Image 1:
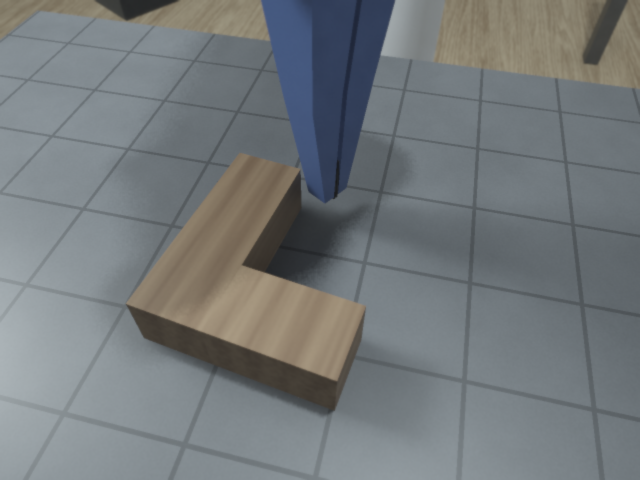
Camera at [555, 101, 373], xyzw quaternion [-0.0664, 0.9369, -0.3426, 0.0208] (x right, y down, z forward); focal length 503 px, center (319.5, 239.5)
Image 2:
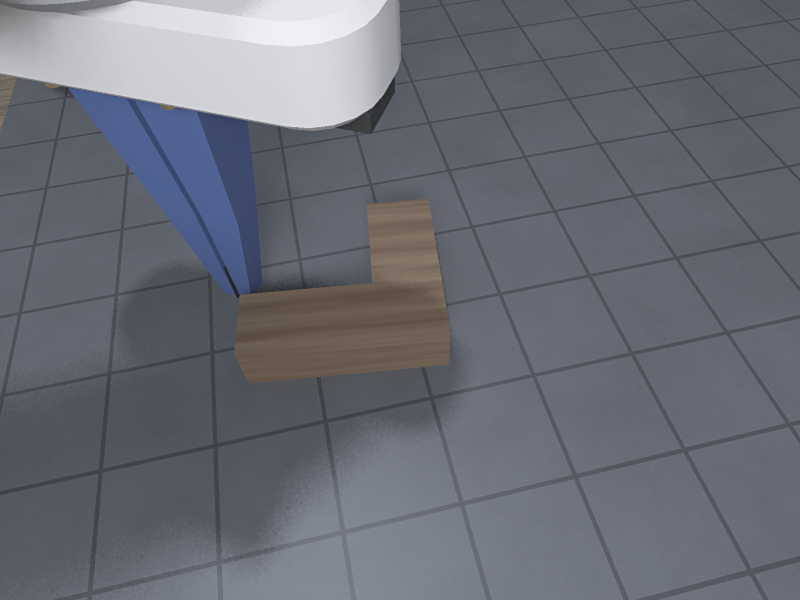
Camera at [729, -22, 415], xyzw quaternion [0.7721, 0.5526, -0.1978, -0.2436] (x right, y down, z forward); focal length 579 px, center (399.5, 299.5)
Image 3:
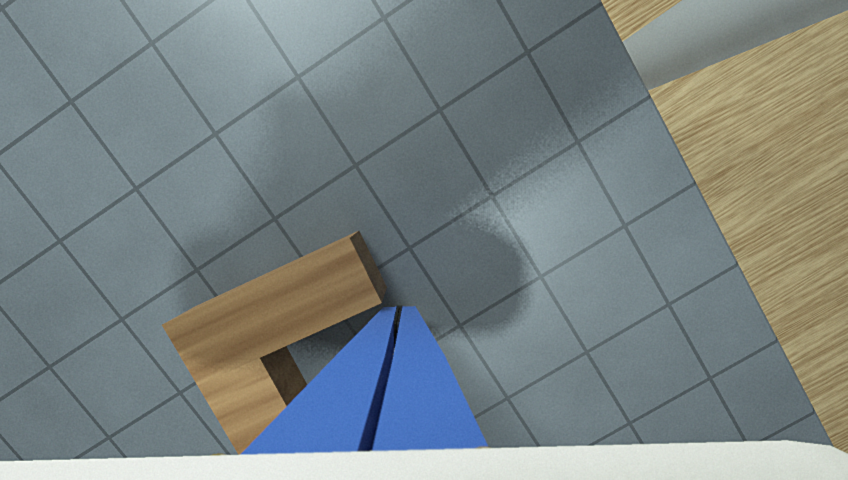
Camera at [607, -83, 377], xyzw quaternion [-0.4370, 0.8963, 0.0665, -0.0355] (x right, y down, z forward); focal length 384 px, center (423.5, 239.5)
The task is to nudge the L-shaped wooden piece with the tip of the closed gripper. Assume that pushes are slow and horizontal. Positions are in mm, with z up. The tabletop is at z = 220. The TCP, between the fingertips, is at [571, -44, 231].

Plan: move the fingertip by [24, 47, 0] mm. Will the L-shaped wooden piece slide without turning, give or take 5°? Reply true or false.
false
